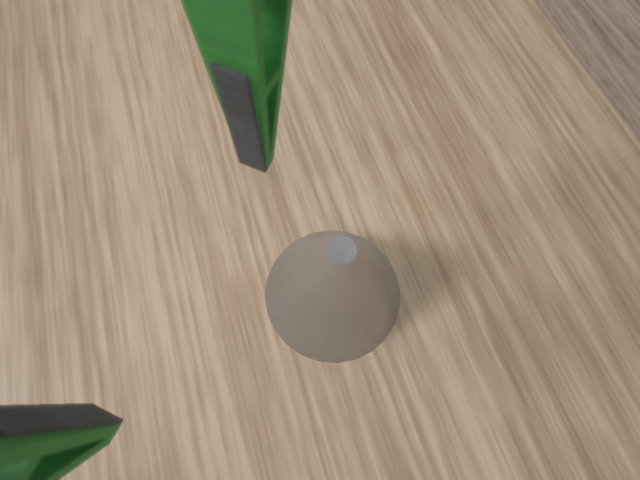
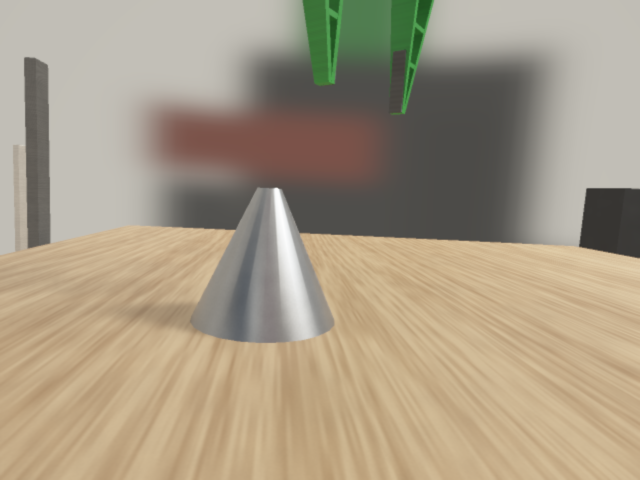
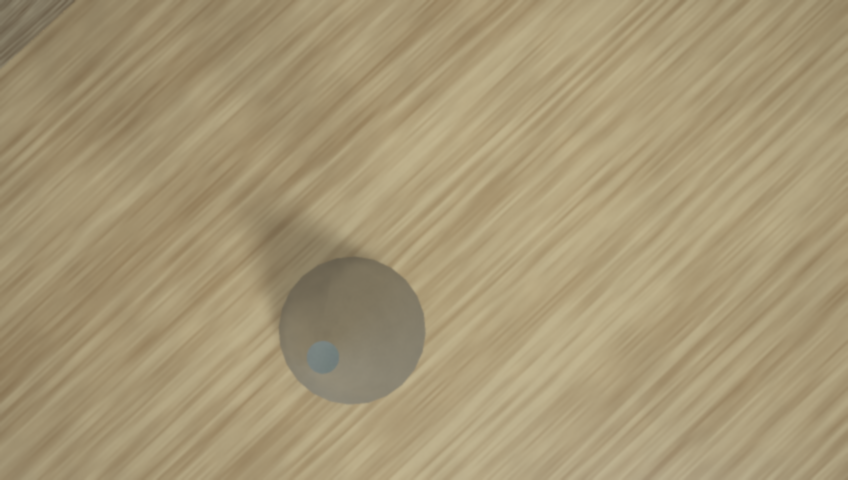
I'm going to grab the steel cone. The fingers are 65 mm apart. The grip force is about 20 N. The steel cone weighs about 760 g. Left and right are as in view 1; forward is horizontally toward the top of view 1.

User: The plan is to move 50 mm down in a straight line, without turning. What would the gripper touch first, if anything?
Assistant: Nothing
